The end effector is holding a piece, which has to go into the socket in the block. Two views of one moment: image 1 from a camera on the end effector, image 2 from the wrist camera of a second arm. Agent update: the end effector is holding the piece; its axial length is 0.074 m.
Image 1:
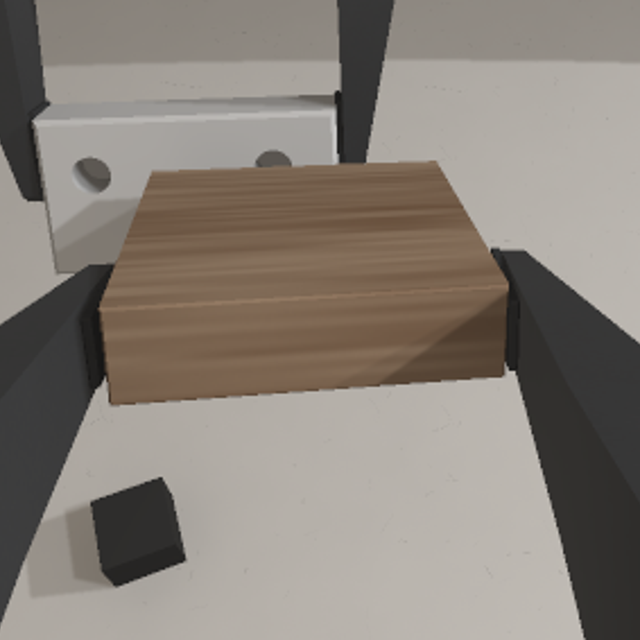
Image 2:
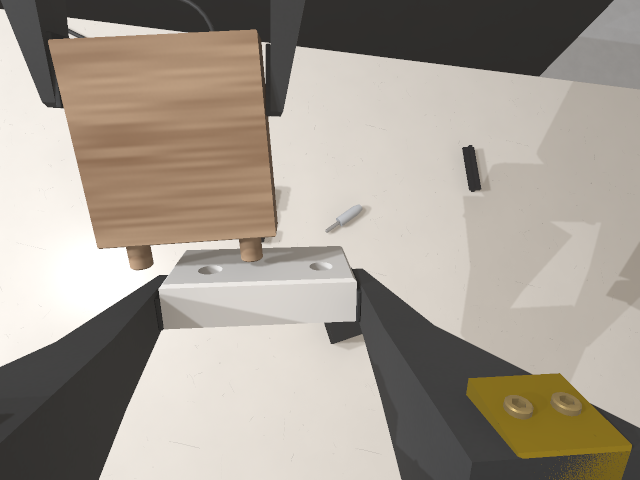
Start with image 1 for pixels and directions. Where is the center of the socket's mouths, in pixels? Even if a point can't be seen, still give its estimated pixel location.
(183, 171)

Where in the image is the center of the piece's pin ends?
(297, 185)

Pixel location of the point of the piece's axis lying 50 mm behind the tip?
(305, 278)

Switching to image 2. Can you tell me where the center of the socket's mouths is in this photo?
(266, 268)

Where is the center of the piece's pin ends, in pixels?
(197, 262)

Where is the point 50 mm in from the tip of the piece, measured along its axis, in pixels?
(174, 120)

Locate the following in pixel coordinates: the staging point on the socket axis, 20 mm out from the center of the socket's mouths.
(263, 214)

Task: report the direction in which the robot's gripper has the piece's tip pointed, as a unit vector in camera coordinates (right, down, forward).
[0.05, 0.95, 0.31]

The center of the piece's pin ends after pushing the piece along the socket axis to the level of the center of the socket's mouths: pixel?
(198, 266)

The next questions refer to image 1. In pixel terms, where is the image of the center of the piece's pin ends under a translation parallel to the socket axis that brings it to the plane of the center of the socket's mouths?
(297, 183)

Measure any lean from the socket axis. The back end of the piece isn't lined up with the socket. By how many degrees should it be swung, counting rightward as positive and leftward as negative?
-3°

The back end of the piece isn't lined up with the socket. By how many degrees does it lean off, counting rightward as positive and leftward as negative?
+3°

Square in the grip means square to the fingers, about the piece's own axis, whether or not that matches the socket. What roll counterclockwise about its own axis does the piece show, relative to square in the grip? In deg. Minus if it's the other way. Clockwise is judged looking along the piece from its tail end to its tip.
-1

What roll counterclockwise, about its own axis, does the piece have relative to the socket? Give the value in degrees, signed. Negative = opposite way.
-1

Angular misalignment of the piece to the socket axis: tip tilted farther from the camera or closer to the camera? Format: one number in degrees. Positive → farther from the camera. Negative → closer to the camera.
1

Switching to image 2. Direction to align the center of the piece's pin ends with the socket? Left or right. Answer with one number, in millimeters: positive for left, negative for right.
-24.1

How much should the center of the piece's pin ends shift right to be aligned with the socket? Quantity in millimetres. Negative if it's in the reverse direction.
24.1

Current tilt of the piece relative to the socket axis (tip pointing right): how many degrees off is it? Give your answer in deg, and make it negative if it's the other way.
3

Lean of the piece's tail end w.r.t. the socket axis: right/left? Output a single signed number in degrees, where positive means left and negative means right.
3
